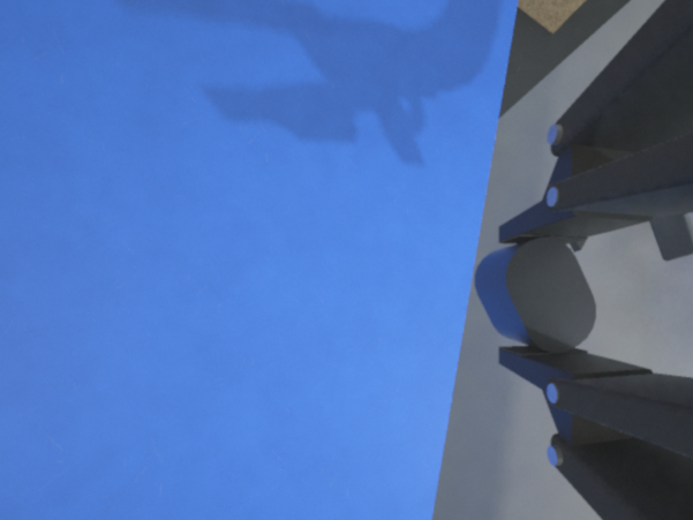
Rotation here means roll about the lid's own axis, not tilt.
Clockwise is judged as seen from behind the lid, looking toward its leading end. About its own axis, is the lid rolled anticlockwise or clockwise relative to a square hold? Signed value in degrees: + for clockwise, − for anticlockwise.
-28
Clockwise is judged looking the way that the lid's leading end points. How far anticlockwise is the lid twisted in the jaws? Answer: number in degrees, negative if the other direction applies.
28
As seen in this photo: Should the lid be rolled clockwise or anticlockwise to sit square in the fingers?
clockwise
